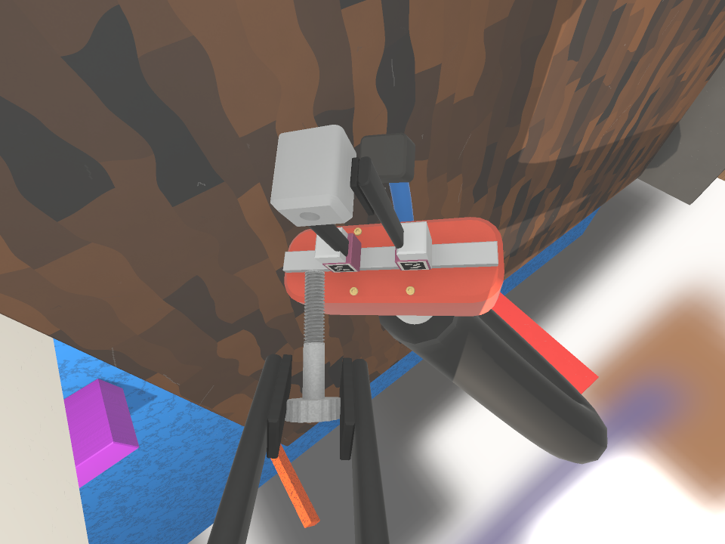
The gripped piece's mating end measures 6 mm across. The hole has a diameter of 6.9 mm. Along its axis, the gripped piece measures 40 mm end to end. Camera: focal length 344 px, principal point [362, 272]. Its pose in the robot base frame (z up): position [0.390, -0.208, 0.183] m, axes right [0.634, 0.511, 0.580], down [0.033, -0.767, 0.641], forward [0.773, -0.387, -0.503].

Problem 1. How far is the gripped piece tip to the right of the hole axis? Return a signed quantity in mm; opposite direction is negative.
+3

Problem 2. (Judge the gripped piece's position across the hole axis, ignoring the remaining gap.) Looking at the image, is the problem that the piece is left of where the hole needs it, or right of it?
It's right of it.

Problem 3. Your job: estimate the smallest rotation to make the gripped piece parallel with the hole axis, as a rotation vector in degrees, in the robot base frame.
[5, -2, 0]

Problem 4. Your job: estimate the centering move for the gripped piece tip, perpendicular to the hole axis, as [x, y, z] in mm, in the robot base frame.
[3.5, -7.1, -5.6]

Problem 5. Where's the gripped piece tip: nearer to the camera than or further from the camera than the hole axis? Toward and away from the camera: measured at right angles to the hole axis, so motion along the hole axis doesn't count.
nearer

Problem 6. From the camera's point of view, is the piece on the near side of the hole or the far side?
The near side.

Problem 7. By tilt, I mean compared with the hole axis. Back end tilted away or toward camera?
toward

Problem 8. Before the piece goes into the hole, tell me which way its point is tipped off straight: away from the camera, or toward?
Away

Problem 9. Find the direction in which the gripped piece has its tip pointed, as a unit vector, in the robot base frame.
[0.17, 0.61, -0.78]

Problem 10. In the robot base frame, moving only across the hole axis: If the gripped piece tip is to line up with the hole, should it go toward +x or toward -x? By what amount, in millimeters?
+x, 3 mm
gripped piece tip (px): [314, 272]
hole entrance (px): [309, 216]
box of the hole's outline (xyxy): [299, 212, 320, 220]
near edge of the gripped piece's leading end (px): [315, 269]
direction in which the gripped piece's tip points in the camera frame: [-0.03, -0.96, 0.29]
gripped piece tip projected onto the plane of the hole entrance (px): [320, 205]
